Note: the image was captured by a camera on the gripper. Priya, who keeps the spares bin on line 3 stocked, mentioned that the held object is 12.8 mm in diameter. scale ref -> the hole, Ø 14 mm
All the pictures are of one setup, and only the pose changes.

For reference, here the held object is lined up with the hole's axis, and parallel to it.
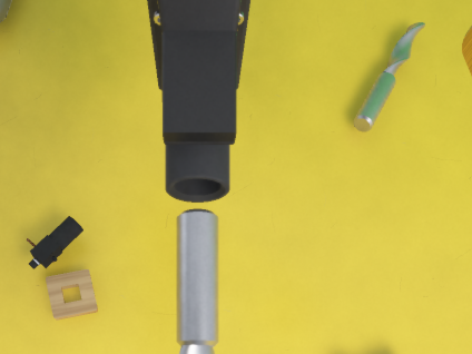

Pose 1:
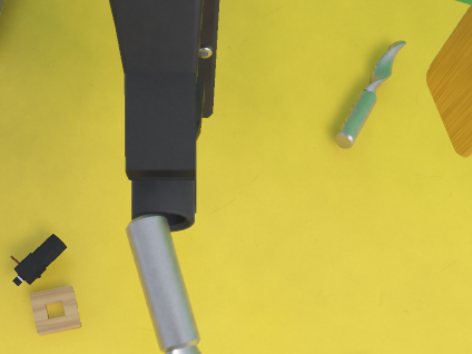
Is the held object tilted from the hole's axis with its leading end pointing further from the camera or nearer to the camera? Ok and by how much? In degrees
nearer, 0.5°
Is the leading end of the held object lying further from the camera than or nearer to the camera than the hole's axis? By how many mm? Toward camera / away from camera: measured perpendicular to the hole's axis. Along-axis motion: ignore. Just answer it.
nearer, 5 mm
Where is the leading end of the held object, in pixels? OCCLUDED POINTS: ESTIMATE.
(145, 221)

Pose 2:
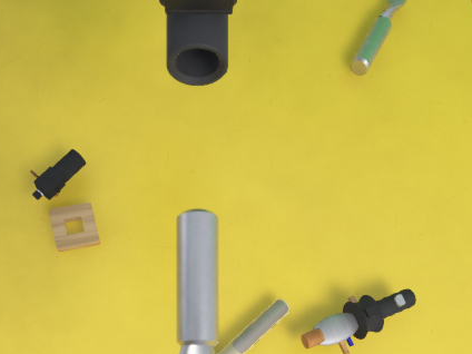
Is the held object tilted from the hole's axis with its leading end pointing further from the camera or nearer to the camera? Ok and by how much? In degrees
0.0°
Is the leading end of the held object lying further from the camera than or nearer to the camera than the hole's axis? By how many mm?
nearer, 6 mm
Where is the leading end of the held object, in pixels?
(197, 215)
